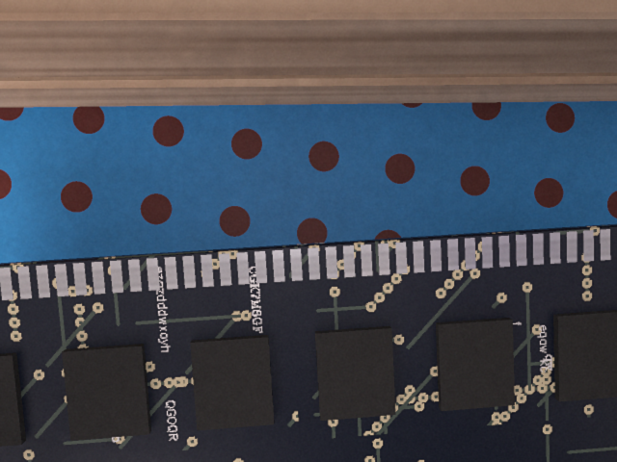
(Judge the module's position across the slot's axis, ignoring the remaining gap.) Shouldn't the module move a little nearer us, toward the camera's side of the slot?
Yes

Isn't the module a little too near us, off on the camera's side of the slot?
No

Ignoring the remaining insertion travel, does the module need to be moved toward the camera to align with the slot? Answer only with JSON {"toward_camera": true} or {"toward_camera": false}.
{"toward_camera": true}

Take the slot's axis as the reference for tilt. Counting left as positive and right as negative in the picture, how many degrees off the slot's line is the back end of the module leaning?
-2.0°

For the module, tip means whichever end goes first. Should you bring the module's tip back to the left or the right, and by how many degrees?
The right, 2.0°

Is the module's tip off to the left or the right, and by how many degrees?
The left, 2.0°

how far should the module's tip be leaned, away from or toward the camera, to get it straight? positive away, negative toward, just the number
+4.6°
